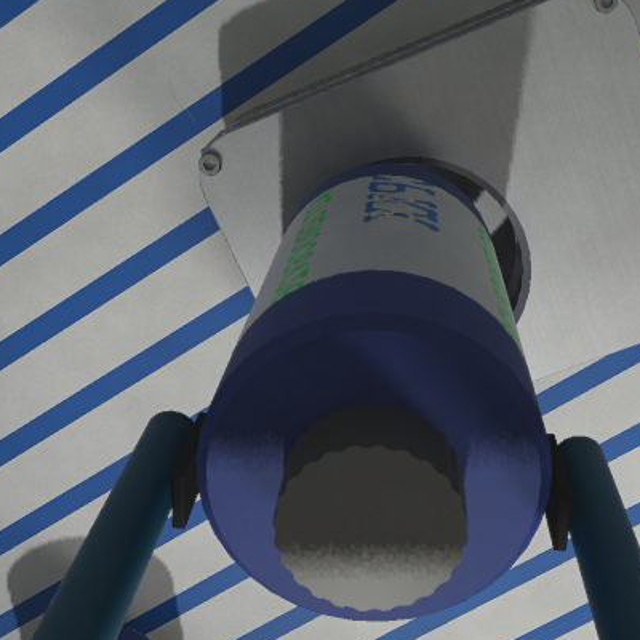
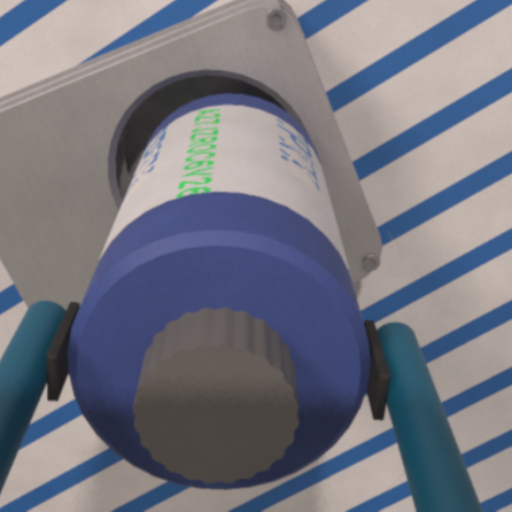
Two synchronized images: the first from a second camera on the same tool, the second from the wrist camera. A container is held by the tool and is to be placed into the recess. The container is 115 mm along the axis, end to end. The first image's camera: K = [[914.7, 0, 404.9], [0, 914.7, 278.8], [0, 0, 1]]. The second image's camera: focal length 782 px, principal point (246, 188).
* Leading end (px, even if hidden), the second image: (230, 180)
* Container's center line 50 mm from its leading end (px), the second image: (226, 250)
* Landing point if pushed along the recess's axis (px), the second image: (230, 180)
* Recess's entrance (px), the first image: (410, 275)
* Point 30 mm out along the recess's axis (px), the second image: (206, 209)
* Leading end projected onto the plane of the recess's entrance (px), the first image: (387, 265)
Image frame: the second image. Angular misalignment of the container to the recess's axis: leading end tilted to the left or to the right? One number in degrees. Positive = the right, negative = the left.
0
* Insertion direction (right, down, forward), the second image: [0.00, -0.35, 0.94]
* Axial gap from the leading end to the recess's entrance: 0.2 mm
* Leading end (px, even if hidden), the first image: (387, 265)
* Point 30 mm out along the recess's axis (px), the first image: (410, 319)
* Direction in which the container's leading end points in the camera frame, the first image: [0.00, -0.34, 0.94]
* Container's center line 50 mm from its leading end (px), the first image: (382, 344)
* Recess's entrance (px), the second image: (211, 172)
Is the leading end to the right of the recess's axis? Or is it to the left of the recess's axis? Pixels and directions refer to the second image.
Right
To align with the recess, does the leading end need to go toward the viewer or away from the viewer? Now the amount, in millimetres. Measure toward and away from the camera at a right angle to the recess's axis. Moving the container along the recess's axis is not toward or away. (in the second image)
Toward, 2.1 mm
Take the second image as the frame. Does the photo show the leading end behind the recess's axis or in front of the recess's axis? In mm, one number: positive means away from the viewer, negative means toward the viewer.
2.1
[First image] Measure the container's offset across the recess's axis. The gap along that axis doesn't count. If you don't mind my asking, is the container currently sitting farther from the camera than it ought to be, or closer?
closer
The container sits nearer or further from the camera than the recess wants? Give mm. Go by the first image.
Nearer, 2.5 mm.
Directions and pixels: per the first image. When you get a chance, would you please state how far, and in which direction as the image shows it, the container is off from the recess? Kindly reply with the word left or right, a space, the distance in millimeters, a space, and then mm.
left 5.9 mm
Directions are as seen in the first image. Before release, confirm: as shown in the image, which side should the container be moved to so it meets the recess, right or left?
Right
